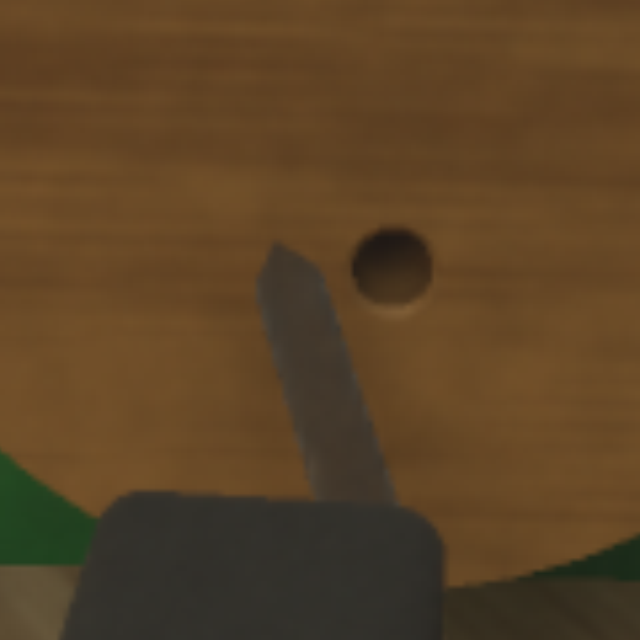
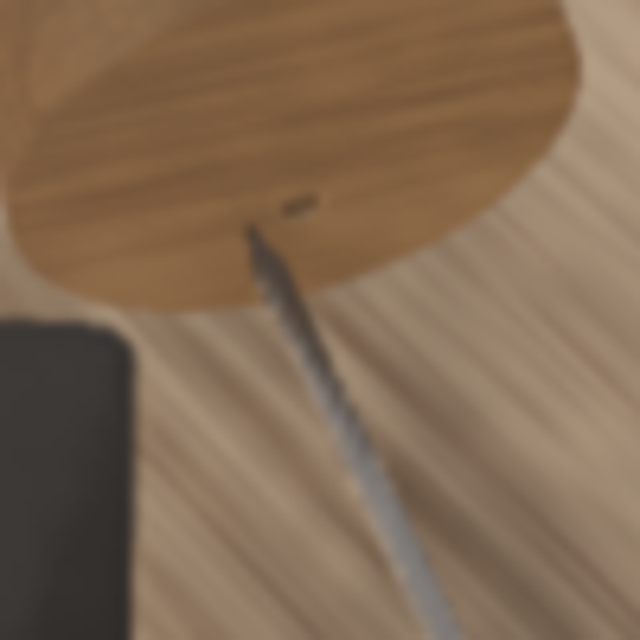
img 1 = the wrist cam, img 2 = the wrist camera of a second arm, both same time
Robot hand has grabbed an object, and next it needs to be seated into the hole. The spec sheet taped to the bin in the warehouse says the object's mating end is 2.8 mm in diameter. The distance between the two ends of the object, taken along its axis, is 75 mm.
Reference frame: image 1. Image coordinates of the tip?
(276, 246)
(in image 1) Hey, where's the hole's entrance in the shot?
(392, 272)
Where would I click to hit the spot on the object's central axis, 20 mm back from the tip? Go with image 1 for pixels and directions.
(347, 472)
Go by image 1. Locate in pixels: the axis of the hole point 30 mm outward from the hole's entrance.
(399, 620)
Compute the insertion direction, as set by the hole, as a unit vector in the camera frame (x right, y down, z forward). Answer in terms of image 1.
[-0.02, -0.21, 0.98]
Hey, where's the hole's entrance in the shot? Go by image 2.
(301, 208)
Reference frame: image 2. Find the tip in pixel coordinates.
(248, 225)
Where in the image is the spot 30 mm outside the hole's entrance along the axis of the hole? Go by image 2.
(411, 559)
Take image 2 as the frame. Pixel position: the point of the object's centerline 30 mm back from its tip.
(411, 567)
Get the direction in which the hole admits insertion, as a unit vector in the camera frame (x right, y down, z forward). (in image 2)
[-0.29, -0.72, 0.62]
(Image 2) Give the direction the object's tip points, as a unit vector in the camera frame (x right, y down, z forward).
[-0.42, -0.70, 0.57]
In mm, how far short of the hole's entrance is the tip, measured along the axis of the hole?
1.2 mm
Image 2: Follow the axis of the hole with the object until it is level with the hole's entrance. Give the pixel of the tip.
(244, 211)
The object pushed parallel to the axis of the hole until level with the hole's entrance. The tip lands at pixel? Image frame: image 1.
(277, 234)
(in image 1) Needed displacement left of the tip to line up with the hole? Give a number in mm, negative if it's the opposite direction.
-4.6
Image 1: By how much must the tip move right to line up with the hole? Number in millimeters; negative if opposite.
4.6
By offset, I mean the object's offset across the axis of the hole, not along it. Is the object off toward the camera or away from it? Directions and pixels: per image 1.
toward
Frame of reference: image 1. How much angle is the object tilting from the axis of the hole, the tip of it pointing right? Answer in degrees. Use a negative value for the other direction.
-8
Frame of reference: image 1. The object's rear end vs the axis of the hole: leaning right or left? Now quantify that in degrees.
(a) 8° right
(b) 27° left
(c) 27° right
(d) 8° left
a
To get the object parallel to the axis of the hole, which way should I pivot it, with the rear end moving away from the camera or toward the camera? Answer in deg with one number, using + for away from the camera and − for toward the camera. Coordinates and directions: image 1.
-1
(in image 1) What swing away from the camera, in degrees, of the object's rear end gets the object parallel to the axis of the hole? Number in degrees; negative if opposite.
-1
